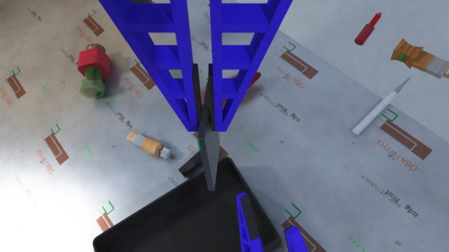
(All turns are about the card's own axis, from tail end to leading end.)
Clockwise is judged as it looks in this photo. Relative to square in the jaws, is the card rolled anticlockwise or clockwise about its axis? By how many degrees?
clockwise, 5.2°
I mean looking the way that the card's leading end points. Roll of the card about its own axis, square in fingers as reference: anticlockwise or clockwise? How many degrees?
clockwise, 5.2°
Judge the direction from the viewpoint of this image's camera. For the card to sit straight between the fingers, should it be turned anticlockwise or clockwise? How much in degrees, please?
anticlockwise, 5.2°
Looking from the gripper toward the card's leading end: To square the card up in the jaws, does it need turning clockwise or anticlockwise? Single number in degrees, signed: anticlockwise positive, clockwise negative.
5.2
